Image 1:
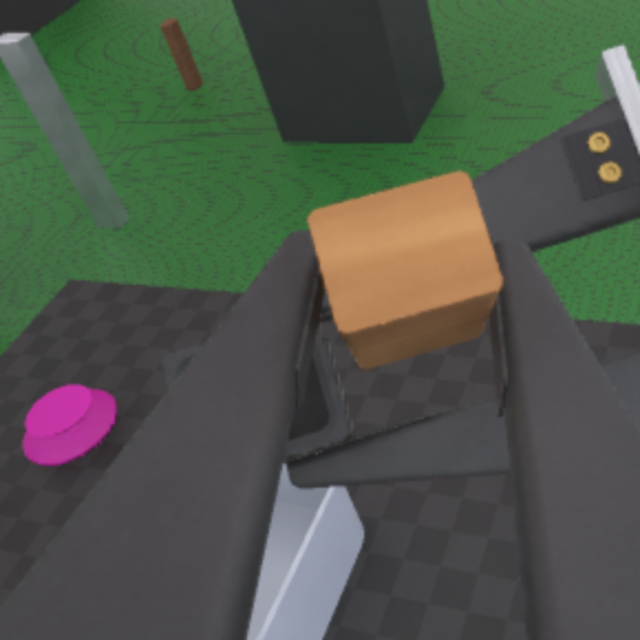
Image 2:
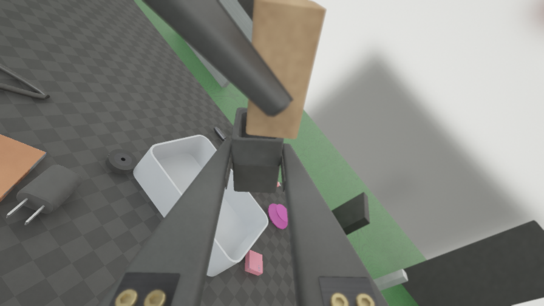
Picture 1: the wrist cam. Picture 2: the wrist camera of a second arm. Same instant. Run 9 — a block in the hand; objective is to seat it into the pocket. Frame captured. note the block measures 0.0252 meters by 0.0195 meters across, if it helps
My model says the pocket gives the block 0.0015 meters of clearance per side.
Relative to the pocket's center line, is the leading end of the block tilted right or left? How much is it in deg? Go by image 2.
Left, 3 degrees
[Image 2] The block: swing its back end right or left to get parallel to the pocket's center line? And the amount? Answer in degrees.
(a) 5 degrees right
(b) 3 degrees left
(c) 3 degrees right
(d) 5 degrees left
b
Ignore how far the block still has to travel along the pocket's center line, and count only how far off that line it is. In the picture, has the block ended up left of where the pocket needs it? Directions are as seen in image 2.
No
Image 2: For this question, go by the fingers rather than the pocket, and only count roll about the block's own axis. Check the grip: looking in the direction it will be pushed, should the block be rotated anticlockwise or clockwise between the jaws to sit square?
It should be rotated clockwise between the jaws.
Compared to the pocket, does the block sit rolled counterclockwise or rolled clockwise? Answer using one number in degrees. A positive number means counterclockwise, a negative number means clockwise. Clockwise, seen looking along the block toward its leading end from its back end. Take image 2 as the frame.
-1
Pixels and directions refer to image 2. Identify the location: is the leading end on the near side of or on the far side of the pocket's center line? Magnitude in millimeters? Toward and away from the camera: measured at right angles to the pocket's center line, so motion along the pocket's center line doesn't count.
Near side, 35.9 mm
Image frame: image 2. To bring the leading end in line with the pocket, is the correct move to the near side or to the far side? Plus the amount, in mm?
Far side, 35.9 mm
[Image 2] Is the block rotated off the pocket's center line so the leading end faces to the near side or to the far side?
Near side
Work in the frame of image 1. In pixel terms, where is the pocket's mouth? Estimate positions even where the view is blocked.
(256, 396)
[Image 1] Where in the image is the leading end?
(409, 306)
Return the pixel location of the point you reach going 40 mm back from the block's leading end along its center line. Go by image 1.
(404, 252)
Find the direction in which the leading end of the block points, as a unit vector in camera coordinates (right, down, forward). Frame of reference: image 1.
[-0.03, 0.24, 0.97]
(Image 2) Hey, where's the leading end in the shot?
(271, 120)
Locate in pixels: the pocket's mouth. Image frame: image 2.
(258, 122)
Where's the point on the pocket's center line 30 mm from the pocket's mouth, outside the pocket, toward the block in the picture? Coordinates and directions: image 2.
(260, 74)
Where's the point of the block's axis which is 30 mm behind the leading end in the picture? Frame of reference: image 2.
(282, 42)
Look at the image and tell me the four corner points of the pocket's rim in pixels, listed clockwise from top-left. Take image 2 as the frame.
(241, 109), (276, 111), (277, 137), (237, 135)
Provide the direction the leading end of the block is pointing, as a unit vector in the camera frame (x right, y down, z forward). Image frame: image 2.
[-0.11, 0.78, 0.62]
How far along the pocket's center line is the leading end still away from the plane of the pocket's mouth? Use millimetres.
25.2 mm
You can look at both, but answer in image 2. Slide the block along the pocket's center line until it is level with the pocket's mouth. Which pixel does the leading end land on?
(267, 163)
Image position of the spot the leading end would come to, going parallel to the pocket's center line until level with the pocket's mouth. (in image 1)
(405, 325)
